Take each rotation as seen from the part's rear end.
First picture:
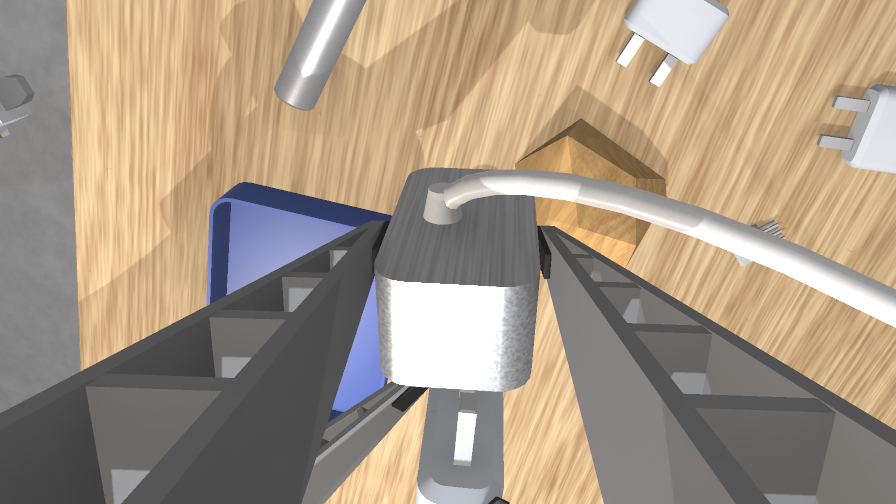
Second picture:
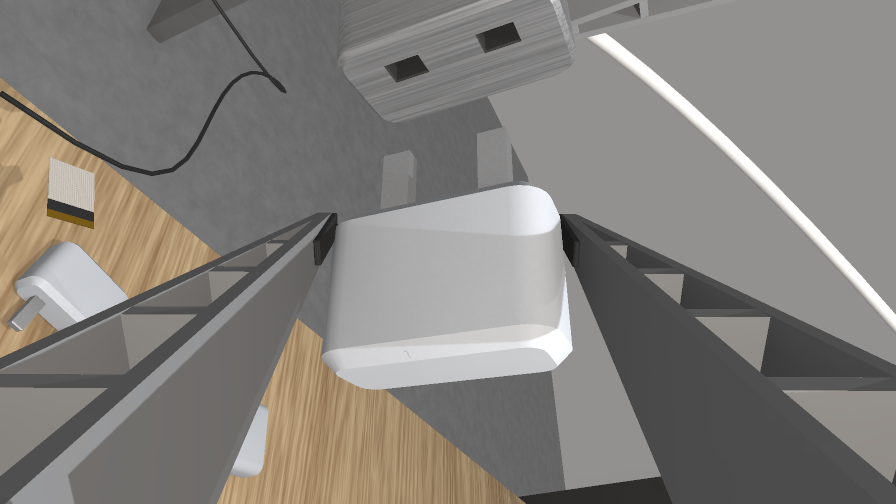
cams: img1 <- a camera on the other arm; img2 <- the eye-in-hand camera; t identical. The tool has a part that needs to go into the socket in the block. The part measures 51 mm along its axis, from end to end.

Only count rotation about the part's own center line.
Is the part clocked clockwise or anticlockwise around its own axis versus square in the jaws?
Anticlockwise
